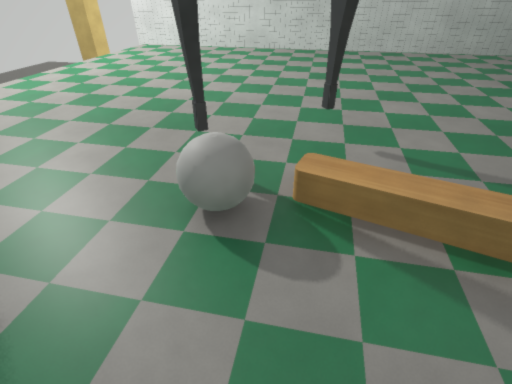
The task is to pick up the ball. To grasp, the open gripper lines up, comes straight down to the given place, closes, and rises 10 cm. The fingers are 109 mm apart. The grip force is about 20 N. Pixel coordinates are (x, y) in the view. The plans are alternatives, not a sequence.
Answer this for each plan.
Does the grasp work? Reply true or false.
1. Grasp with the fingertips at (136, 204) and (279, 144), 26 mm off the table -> true
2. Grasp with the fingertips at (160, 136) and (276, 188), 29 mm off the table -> true
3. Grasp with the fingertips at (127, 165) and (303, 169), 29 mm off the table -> true
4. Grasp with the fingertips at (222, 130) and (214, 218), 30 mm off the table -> true
